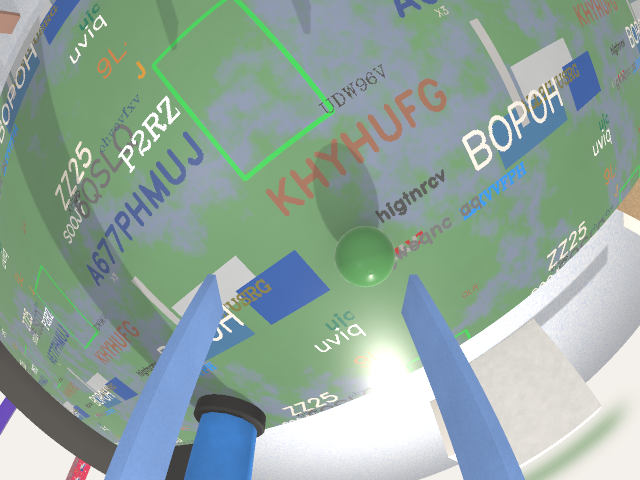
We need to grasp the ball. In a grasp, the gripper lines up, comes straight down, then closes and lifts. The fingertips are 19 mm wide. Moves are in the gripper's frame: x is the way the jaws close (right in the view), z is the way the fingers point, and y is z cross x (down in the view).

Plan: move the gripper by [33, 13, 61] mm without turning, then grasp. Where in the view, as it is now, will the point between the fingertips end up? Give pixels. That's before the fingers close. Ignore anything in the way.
[364, 253]

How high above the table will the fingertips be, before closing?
16 mm

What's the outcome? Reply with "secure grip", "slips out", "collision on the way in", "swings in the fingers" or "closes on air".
secure grip

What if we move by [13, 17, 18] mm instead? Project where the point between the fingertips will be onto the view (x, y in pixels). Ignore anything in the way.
[339, 302]

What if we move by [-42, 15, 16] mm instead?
[225, 299]

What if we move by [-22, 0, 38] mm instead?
[269, 252]

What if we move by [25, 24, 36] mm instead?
[356, 292]

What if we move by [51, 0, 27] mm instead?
[414, 261]

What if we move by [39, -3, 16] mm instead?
[398, 268]

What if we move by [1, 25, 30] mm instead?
[313, 300]

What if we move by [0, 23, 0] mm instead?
[313, 338]
